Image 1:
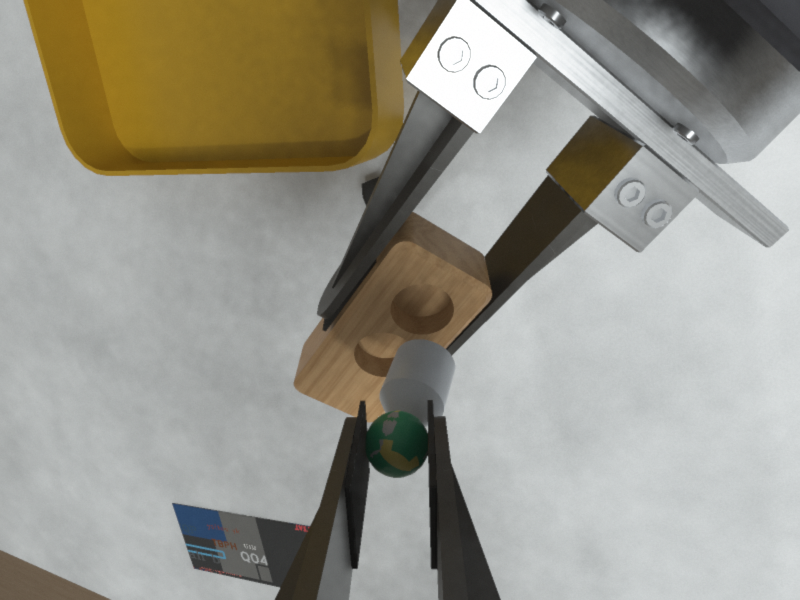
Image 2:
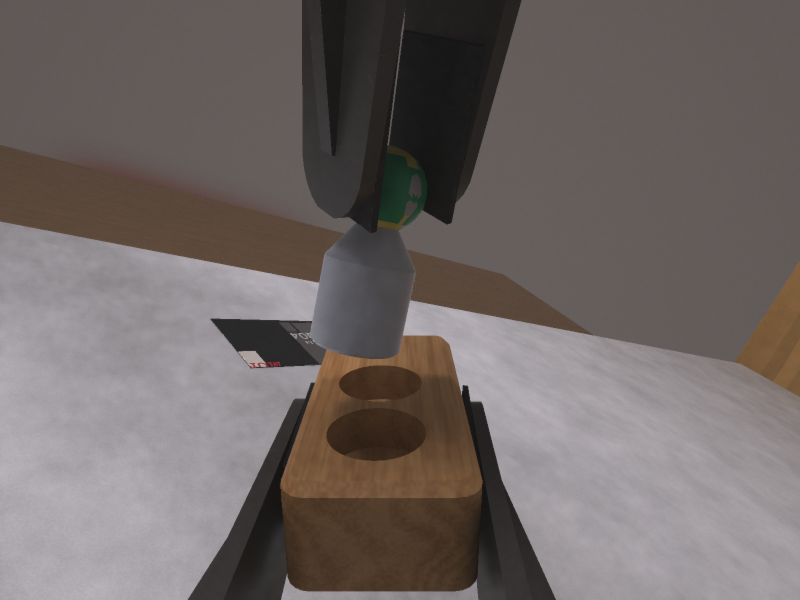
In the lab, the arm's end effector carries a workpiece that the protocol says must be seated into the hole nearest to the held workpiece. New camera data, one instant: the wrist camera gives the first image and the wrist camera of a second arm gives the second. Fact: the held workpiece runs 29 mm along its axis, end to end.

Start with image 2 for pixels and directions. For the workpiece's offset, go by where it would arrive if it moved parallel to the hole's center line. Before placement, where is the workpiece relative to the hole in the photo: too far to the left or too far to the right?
It's too far to the left.

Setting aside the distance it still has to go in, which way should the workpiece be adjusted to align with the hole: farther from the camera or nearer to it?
Nearer

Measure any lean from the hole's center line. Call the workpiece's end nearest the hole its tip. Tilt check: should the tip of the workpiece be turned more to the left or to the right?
right

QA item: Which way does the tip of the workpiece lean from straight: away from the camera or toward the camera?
The tip leans 7° toward the camera.
